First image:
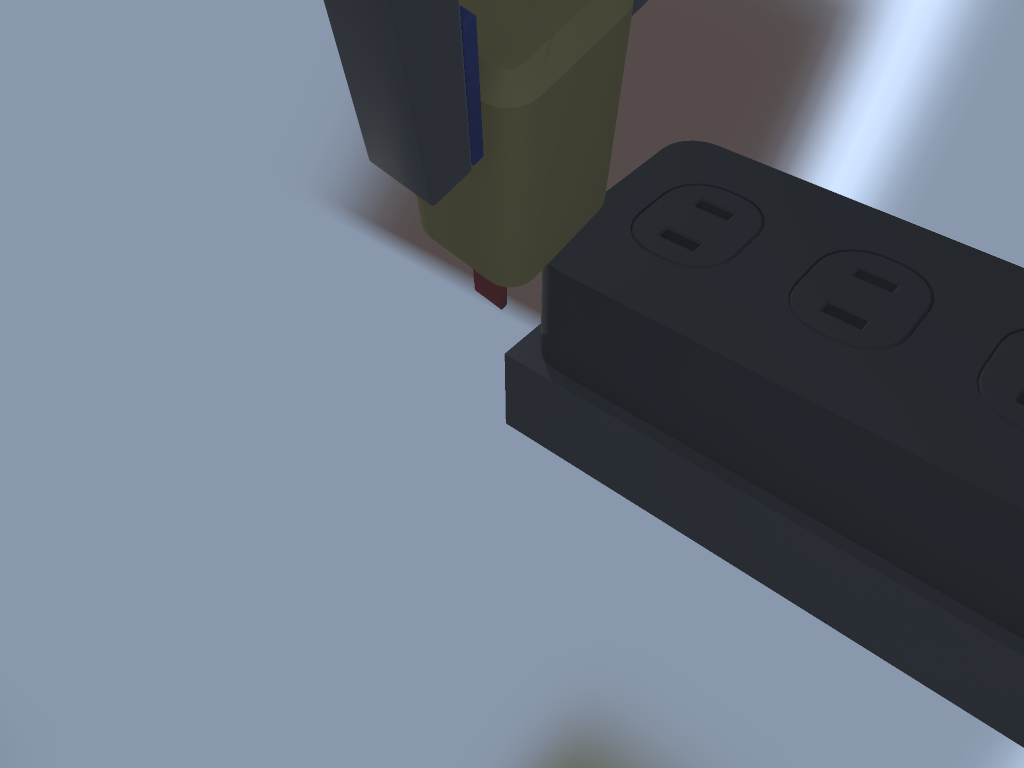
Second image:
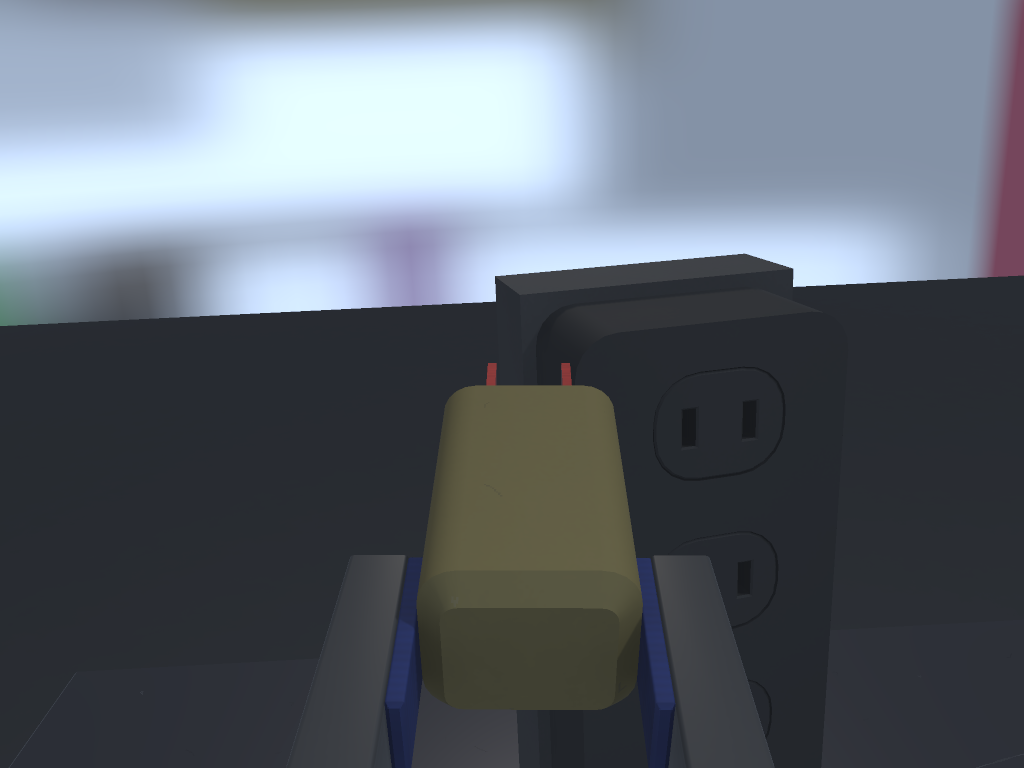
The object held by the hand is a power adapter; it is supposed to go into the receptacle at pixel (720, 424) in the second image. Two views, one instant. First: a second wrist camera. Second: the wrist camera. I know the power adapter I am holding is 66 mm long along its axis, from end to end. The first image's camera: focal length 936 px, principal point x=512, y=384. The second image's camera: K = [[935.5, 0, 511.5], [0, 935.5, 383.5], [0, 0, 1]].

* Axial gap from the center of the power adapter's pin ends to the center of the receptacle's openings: 3.8 mm
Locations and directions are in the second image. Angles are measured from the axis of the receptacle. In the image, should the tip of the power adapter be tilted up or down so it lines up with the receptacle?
down
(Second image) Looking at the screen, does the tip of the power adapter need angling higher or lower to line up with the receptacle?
Lower
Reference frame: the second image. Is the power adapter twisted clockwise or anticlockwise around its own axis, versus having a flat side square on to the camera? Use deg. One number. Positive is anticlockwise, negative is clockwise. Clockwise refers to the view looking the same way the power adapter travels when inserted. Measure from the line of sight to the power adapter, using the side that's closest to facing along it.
0
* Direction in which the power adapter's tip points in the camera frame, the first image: [0.01, 0.40, 0.92]
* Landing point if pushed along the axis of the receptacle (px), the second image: x=523, y=371
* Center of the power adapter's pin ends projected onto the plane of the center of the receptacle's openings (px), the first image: x=514, y=290
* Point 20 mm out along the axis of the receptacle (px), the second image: x=772, y=461
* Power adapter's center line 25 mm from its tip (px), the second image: x=529, y=459
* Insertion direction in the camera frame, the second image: [-0.25, -0.28, 0.93]
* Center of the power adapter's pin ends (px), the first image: x=513, y=274
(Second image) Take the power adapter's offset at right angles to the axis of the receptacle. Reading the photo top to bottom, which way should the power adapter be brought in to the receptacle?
Toward the bottom
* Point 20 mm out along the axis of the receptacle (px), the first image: x=712, y=134
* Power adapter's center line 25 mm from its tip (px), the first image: x=513, y=193
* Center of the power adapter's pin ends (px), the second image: x=528, y=377
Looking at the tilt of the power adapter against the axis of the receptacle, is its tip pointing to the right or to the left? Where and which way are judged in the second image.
Right
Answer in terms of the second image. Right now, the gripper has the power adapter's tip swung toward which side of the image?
Right
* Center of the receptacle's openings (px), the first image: x=697, y=223
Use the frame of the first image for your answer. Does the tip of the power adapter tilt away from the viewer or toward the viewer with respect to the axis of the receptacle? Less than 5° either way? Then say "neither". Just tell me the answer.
Away
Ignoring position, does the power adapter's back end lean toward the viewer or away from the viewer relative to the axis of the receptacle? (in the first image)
Toward
